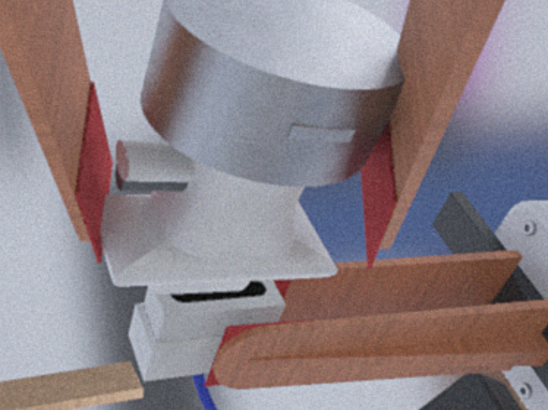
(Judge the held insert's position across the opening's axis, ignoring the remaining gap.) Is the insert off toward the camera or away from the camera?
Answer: toward the camera
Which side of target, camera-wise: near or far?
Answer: Near.
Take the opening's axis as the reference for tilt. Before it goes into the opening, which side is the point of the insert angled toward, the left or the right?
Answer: It's angled toward the left.
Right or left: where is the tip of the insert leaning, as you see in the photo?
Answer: left
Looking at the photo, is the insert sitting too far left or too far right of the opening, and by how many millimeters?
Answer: Too far left, 5.0 mm
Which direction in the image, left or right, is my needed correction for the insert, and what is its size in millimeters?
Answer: Right, 5.0 mm
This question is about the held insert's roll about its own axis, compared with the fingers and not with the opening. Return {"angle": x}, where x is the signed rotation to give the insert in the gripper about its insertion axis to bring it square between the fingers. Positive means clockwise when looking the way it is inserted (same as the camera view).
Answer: {"angle": 21}
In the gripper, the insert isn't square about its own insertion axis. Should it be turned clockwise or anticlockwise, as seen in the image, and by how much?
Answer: clockwise, 21°
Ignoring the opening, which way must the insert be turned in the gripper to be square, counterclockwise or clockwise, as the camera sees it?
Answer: It must be turned clockwise in the gripper.
